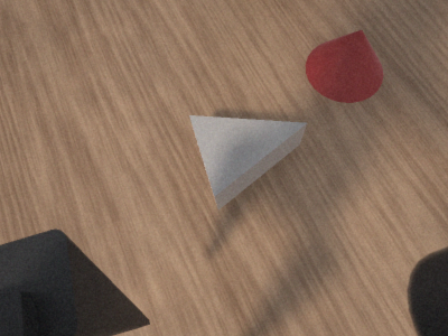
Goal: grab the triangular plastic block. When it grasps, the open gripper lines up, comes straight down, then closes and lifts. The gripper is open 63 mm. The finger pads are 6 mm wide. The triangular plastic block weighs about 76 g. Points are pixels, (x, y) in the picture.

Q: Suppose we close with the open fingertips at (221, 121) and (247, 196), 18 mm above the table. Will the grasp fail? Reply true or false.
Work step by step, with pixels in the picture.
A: Way in: clear.
The fingers overlap it by 16 mm from their tips.
Width at the pads: 49 mm
Once gripped, the pads press on it about 20° from head-on.
Weight: about 76 g
Center of mass: (237, 153), 4 mm horizontally from the middle of where it's gripped
The pads can hold that.
Answer: false
